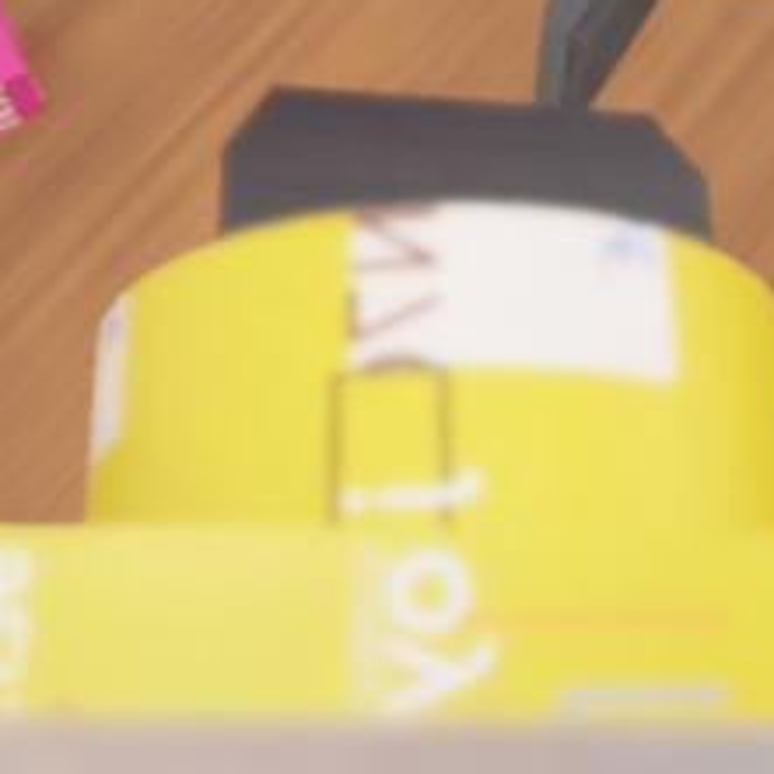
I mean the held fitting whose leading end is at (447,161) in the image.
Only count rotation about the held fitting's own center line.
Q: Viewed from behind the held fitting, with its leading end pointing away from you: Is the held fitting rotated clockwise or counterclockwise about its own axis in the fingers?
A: clockwise
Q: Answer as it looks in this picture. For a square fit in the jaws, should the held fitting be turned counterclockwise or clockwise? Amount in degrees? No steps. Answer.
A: 8.6 degrees counterclockwise
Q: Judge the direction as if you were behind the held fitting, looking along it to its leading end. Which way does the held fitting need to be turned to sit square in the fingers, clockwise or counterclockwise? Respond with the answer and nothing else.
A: counterclockwise
